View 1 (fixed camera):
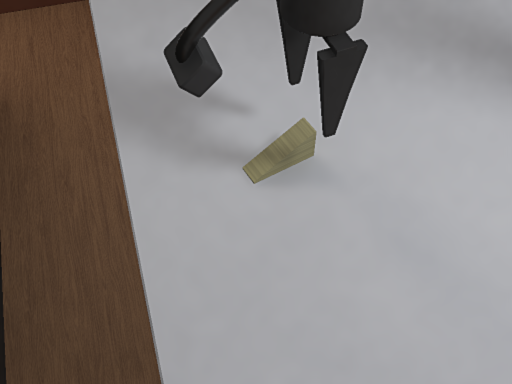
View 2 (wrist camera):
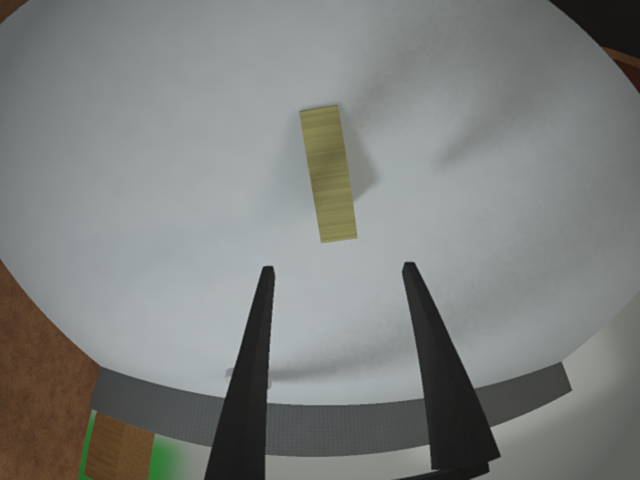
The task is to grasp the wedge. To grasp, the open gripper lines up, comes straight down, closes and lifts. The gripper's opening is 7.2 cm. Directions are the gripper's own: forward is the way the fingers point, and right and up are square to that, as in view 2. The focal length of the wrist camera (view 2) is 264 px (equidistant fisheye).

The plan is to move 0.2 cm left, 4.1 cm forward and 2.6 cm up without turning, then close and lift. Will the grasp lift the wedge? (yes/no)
yes
